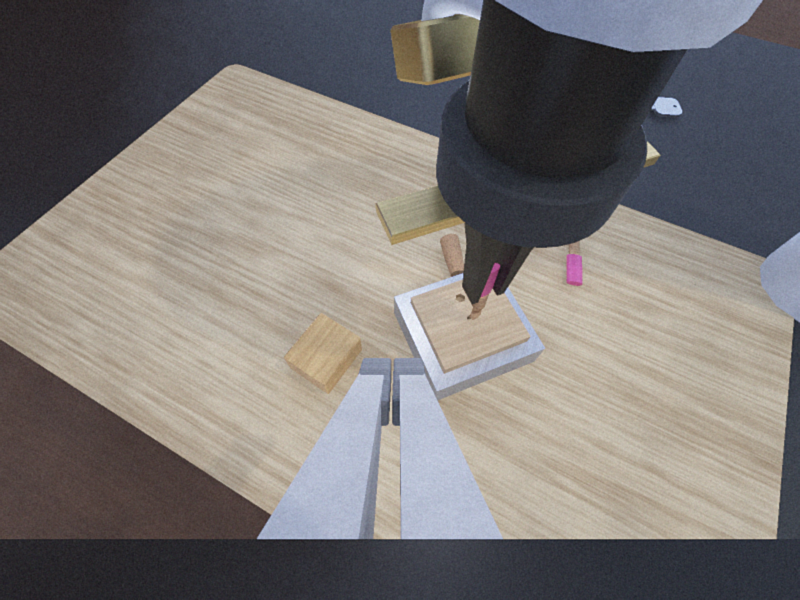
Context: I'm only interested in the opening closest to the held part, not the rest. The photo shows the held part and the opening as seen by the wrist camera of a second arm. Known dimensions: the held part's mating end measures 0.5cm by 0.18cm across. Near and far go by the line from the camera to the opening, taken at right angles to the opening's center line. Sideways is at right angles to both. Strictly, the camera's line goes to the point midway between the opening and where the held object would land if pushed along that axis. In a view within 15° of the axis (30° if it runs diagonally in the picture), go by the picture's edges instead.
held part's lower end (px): (474, 318)
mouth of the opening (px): (470, 317)
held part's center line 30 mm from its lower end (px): (480, 297)
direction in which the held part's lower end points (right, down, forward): [0.03, 0.47, 0.88]
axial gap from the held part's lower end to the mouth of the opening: 0.03 cm
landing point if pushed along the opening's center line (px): (474, 318)
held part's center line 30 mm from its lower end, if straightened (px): (482, 296)
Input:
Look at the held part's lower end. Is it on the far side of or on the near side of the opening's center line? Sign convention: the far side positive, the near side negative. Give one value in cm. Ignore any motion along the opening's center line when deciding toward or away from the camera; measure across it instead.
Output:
0.00
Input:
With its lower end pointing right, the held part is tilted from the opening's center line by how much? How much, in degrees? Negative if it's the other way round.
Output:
1.7
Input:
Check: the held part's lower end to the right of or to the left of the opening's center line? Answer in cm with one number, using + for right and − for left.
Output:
0.27
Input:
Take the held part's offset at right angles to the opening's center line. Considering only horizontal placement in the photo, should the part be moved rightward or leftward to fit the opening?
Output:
It should be moved leftward.
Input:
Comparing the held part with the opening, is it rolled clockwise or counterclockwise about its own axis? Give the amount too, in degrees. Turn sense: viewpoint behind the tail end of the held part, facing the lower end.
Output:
Unclear from this view: probably between 25.0° clockwise and 12.0° counterclockwise. A closer look or another angle would help.
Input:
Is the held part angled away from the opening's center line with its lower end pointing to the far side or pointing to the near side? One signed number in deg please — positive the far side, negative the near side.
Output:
1.8
